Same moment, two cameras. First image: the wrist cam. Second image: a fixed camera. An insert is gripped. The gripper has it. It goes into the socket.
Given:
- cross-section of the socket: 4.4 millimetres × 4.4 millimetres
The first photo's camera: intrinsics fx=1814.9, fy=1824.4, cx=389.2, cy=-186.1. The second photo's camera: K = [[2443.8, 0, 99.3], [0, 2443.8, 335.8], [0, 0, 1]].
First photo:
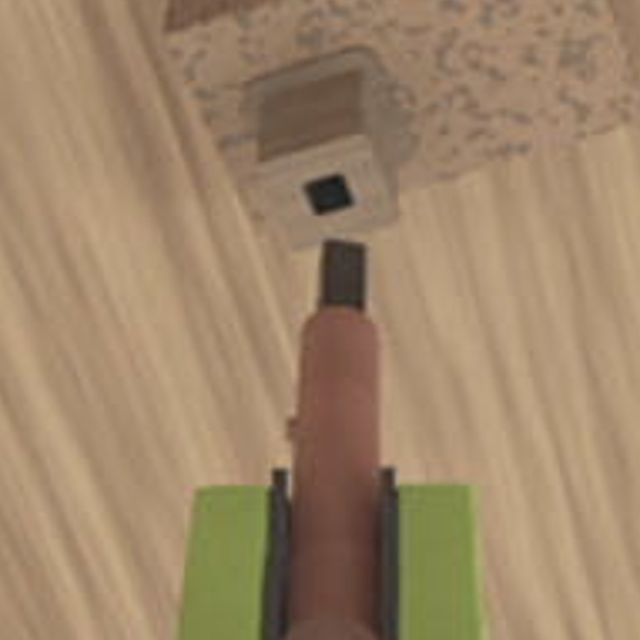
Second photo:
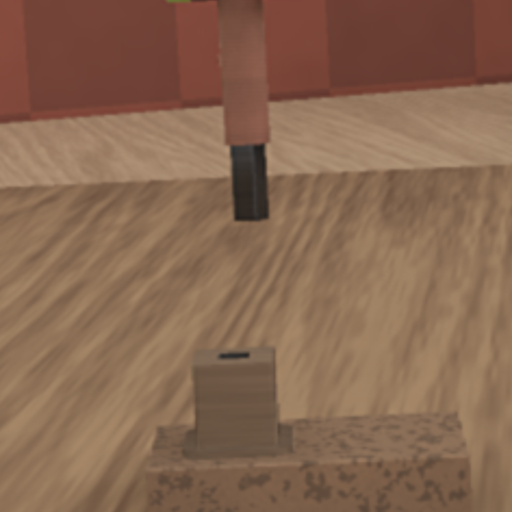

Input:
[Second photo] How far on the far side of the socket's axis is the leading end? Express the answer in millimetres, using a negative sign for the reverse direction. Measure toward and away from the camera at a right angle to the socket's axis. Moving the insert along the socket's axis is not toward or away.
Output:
5.8
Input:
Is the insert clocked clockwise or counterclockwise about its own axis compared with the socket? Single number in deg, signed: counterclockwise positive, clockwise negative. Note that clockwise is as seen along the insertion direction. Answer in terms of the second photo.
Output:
-29
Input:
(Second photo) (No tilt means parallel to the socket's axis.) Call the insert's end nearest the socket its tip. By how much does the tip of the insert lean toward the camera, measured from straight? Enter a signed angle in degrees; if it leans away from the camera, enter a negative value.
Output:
4°
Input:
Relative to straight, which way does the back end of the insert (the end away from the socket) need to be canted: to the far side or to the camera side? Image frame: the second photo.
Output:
Camera side
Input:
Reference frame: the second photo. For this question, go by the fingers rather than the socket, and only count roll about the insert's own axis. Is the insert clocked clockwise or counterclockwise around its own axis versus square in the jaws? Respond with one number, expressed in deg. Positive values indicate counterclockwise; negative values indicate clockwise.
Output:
-10
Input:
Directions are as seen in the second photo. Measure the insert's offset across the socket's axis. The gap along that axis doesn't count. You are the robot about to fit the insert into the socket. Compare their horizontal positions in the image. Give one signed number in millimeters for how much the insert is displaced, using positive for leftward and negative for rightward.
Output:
-3.7 mm
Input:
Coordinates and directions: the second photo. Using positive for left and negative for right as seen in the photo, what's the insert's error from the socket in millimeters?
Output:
-3.7 mm
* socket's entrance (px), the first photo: [328, 194]
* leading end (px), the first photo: [341, 258]
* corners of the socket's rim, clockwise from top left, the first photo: [300, 184], [342, 171], [356, 205], [315, 218]
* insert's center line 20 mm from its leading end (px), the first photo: [337, 408]
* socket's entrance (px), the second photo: [233, 355]
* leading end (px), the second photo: [251, 220]
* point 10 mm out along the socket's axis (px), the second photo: [229, 286]
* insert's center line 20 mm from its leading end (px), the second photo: [244, 80]
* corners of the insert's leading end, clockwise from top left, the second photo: [232, 221], [246, 219], [270, 218], [256, 221]
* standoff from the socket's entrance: 18.5 mm
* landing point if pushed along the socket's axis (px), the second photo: [258, 346]
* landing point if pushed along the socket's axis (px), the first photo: [341, 138]
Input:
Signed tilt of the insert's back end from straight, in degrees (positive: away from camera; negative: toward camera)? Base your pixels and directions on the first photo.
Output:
-3°
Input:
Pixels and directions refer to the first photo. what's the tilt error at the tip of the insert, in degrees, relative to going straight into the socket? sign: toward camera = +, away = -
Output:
-3°
